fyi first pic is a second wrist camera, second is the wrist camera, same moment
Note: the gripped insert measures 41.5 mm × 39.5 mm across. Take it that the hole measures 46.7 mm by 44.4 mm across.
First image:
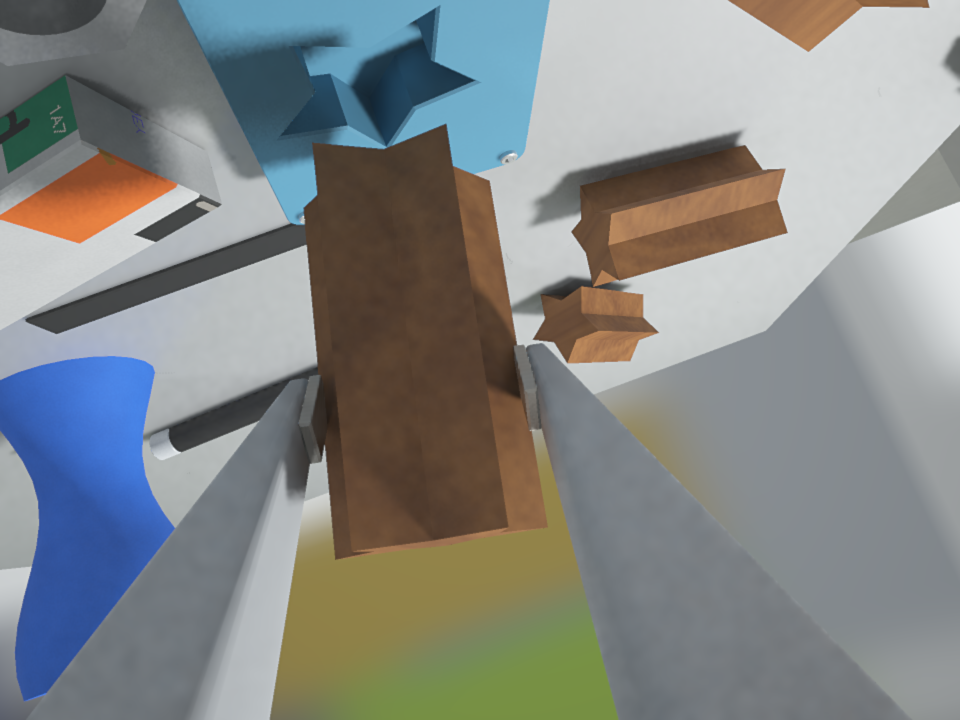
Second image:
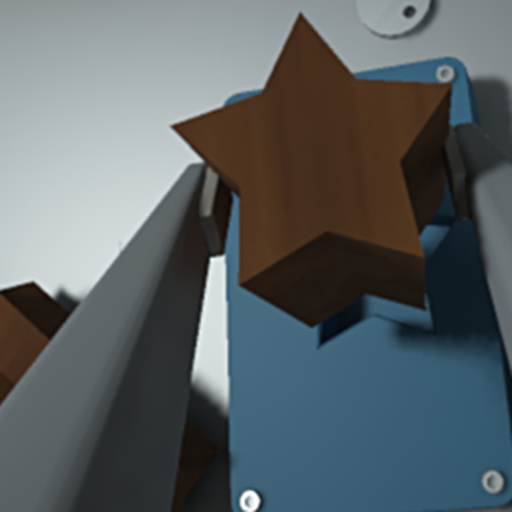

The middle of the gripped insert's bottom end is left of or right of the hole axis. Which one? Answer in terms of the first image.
Left
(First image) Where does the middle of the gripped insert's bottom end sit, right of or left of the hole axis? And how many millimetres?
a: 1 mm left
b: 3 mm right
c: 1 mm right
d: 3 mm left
d
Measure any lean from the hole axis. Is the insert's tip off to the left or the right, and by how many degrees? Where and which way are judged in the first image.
The right, 11°
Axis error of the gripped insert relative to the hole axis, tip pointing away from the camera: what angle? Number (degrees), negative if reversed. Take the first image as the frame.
2
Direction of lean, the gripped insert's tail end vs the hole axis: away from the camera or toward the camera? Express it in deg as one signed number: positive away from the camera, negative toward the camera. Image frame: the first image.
-2
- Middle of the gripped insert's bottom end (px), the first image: [392, 179]
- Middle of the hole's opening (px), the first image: [376, 90]
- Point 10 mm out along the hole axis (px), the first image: [390, 128]
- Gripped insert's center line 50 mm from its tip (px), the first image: [421, 408]
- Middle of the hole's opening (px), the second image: [369, 258]
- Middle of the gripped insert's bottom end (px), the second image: [358, 241]
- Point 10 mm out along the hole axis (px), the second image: [358, 252]
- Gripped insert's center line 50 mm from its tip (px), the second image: [335, 190]
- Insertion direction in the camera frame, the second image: [0.22, 0.29, 0.93]
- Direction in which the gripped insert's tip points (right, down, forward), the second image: [0.03, 0.30, 0.95]
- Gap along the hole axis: 21 mm
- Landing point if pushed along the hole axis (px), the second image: [381, 256]
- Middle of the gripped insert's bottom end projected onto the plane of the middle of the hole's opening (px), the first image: [363, 94]
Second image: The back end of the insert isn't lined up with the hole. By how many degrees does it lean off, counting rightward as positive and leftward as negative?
+11°
